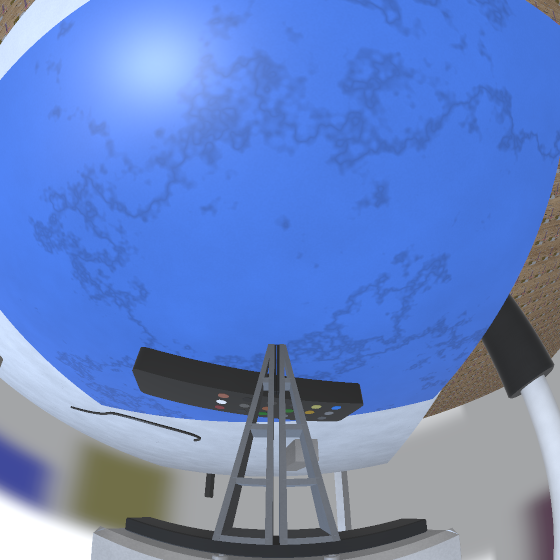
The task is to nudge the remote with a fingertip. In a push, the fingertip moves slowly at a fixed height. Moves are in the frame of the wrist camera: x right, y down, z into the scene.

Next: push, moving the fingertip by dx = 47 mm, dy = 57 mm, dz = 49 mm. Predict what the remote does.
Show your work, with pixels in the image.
The push goes from (276, 346) to (339, 398).
In the image, it goes mostly right.
The center of mass is at (250, 395).
The push's line passes above the center of mass.
Pushing right, above the center of mass, turns it clockwise.
Answer: It slides, and turns clockwise by about 10° (seen from above).

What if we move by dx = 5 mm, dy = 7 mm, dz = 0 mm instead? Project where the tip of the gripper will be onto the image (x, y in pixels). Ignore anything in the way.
(286, 359)

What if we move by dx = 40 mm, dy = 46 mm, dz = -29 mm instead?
(360, 448)
